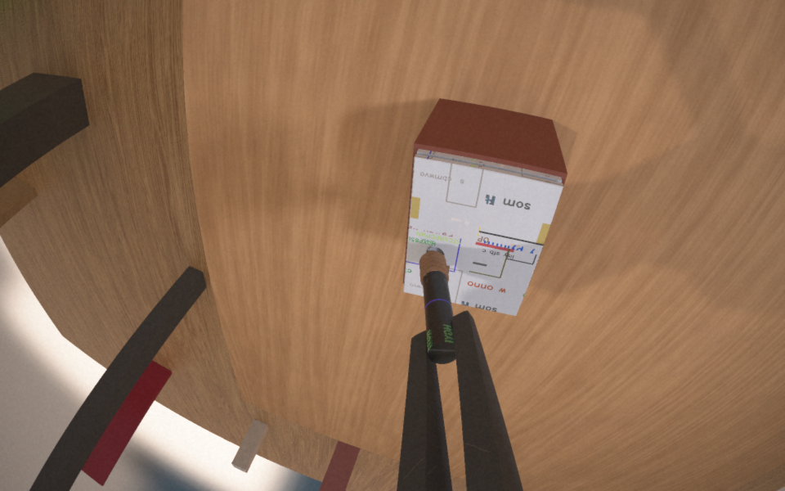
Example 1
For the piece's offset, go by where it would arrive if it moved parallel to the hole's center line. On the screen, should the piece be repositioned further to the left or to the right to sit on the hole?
It should be repositioned further to the right.

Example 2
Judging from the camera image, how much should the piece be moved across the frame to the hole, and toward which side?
1.2 mm toward the right

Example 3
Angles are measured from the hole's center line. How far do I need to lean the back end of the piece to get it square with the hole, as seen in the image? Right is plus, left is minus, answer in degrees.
-12°

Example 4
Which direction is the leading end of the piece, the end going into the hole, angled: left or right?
left

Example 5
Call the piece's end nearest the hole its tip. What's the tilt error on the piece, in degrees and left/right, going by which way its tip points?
12° left

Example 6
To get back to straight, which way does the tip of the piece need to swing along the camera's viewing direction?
Toward the camera

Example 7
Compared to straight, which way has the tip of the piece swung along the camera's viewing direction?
Away from the camera

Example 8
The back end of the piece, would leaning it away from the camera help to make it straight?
Yes
